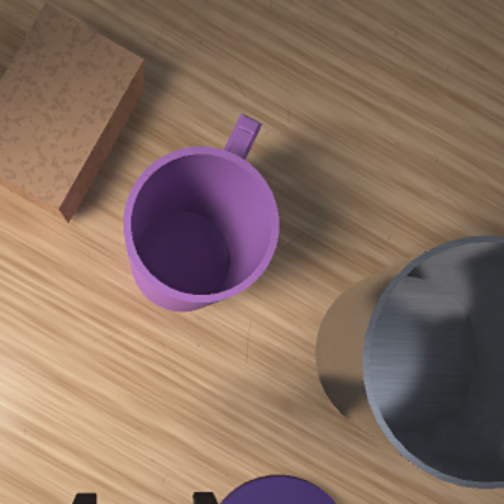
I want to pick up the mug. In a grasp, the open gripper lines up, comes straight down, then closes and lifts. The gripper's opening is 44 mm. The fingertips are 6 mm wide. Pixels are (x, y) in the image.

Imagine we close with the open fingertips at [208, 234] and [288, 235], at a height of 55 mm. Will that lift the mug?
Yes.
